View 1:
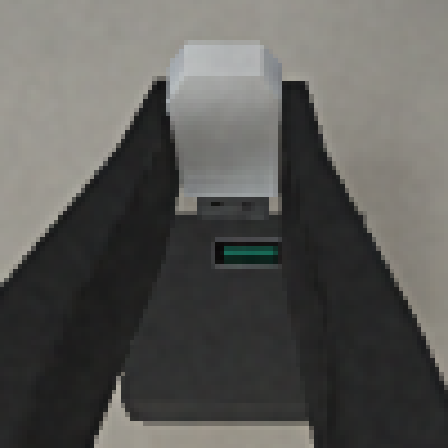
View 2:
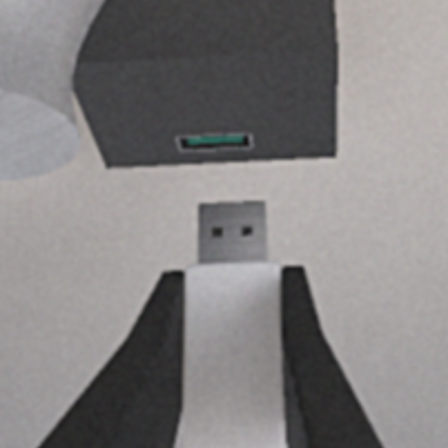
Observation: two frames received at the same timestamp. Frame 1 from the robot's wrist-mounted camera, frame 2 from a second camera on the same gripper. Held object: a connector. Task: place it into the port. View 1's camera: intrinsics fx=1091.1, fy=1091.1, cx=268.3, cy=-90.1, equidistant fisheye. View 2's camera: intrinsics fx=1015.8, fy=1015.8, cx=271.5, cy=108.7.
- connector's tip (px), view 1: (233, 207)
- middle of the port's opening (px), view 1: (249, 254)
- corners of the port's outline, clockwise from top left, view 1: (215, 241), (284, 241), (284, 267), (214, 266)
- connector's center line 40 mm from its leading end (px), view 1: (225, 88)
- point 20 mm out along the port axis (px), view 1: (247, 207)
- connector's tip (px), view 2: (232, 206)
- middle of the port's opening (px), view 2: (214, 142)
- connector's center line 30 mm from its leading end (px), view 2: (234, 376)
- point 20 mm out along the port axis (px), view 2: (215, 247)
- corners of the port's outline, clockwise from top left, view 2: (178, 137), (249, 133), (250, 146), (181, 150)
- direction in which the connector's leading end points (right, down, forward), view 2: [-0.03, -0.87, 0.50]
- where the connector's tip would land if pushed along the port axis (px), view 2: (232, 153)
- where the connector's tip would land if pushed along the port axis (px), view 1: (235, 231)
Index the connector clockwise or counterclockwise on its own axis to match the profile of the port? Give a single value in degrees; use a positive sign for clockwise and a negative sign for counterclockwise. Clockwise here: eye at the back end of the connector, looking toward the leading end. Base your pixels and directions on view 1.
-0.6
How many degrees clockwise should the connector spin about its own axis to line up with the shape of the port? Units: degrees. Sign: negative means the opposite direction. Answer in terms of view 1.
-0.6
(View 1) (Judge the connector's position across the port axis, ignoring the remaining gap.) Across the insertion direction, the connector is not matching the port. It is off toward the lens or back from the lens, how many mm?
Back from the lens, 5 mm.
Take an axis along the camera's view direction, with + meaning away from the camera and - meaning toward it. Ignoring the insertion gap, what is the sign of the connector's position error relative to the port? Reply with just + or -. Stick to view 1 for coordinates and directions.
+
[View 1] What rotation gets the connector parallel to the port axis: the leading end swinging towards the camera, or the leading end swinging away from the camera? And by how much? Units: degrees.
0.0 deg
